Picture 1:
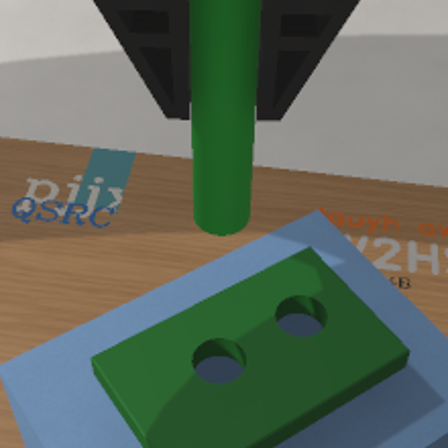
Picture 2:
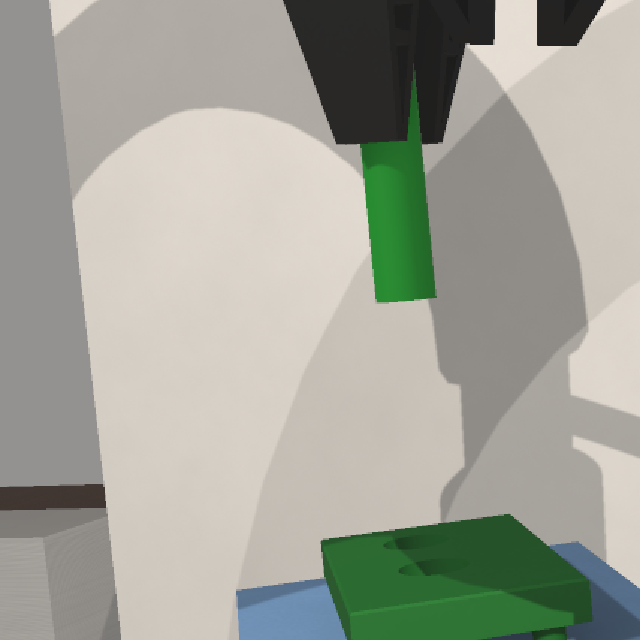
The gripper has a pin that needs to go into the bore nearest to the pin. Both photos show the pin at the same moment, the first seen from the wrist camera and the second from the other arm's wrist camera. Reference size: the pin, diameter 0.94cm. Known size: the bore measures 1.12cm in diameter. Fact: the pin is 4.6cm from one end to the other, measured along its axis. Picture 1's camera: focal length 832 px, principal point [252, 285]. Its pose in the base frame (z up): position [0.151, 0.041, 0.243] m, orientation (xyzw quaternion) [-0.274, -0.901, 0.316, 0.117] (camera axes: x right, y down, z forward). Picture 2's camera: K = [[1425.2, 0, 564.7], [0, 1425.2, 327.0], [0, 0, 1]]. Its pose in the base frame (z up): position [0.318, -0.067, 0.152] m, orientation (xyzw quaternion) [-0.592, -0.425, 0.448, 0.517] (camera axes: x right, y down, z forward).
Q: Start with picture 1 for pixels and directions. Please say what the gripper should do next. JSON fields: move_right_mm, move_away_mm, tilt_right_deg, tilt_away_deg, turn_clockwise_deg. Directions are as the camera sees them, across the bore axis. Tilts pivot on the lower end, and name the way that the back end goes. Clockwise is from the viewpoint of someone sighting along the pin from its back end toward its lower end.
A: {"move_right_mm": -0.1, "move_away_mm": -0.4, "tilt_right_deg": 0, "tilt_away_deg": 0, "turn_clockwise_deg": 0}
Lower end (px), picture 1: [221, 215]
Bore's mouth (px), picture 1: [219, 360]
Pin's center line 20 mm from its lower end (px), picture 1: [223, 119]
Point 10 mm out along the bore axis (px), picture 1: [219, 331]
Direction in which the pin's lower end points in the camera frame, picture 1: [-0.04, 0.63, 0.77]
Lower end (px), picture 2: [406, 299]
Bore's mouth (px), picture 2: [434, 566]
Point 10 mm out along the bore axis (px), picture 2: [427, 503]
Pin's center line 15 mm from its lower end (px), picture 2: [396, 203]
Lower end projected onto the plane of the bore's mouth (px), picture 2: [432, 566]
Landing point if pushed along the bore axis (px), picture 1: [219, 359]
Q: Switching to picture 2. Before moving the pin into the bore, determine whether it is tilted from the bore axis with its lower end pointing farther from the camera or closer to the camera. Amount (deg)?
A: 0°
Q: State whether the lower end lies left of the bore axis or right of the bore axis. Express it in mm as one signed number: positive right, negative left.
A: 0
